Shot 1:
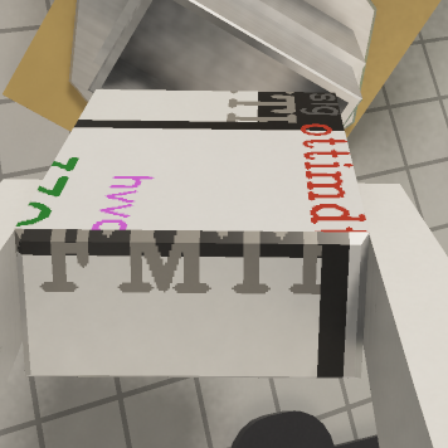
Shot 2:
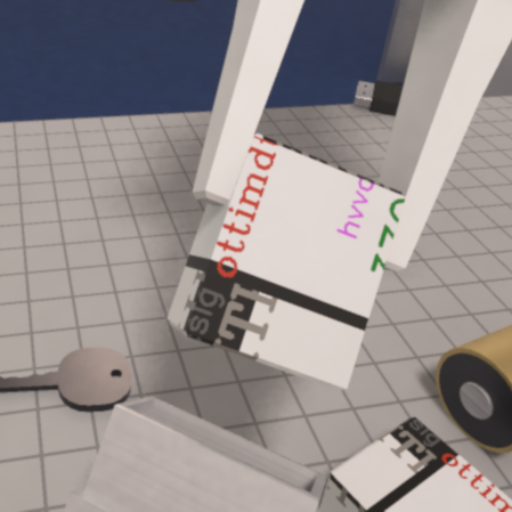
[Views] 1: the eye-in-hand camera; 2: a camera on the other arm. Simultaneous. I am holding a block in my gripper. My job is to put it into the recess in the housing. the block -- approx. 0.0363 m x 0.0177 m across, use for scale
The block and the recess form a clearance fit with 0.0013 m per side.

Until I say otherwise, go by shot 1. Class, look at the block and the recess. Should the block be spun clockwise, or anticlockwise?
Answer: clockwise

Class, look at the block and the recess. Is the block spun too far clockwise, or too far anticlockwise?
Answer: anticlockwise

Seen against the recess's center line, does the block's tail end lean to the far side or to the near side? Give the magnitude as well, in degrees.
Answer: 0 deg

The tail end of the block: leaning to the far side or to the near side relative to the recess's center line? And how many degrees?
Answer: 0 deg

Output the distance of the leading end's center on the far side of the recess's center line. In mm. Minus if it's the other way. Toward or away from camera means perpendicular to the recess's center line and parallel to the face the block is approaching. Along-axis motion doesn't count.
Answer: 1

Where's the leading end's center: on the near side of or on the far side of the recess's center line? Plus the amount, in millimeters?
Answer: far side, 1 mm

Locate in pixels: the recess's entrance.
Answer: [225, 95]

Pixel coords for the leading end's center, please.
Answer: [216, 142]

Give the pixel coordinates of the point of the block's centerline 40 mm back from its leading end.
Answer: [195, 288]

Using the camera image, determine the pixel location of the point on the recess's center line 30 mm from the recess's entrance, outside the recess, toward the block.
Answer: [215, 167]

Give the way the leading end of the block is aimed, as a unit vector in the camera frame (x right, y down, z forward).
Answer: [-0.01, -0.27, 0.96]

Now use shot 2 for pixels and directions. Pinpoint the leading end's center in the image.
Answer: [251, 356]

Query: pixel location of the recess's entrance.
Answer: [223, 440]

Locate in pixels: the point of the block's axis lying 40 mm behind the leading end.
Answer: [308, 182]

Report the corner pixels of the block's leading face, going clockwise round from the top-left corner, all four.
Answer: [170, 324], [307, 373], [339, 390], [187, 336]

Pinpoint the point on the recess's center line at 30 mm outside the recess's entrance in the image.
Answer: [268, 303]

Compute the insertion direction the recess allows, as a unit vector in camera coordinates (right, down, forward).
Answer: [-0.34, 0.93, -0.14]

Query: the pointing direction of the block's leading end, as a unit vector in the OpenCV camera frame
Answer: [-0.34, 0.93, -0.14]

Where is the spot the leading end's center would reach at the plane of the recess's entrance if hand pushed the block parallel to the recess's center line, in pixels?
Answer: [224, 439]

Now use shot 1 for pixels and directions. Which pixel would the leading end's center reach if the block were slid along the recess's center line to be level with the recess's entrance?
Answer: [222, 101]

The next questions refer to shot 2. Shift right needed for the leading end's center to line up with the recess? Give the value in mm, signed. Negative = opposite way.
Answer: 0
